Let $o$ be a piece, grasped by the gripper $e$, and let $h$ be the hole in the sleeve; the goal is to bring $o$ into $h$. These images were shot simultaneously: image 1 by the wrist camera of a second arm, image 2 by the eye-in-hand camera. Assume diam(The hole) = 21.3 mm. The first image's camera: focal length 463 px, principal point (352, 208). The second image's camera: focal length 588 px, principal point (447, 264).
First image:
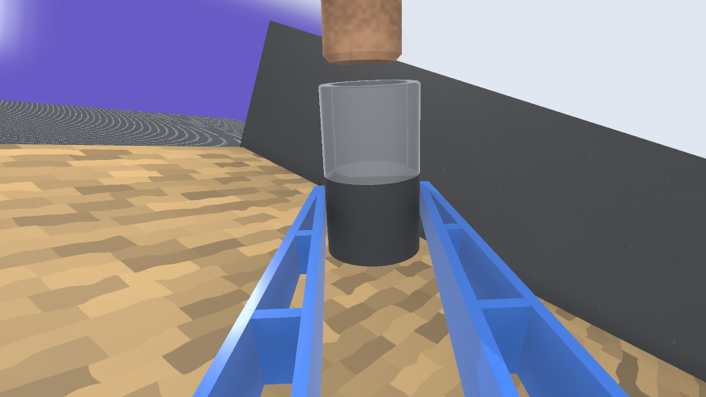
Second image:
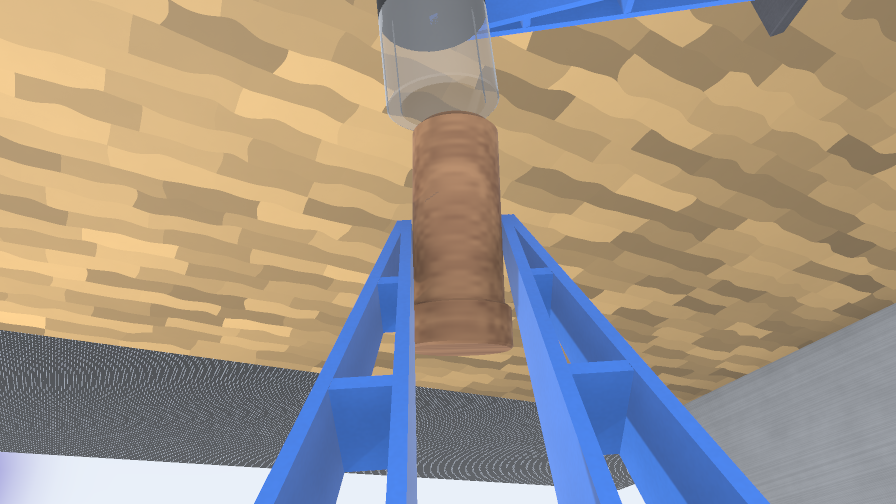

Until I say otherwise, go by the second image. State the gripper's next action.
Tilt the piece's rear end 5 degrees right, pivoting on its tip. Shift the piece 2 mm left and 2 mm toward the camera. Then slide it straight in.
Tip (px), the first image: (362, 62)
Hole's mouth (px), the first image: (369, 83)
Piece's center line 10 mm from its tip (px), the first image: (361, 22)
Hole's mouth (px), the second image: (443, 106)
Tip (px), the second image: (455, 128)
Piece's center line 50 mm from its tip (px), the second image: (459, 328)
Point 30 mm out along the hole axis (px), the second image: (457, 220)
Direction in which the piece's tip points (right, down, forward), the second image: [-0.01, -0.96, 0.27]
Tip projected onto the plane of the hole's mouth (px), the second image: (452, 108)
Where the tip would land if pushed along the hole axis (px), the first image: (363, 83)
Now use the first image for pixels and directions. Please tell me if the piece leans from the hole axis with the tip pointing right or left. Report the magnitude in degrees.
Left, 1 degree
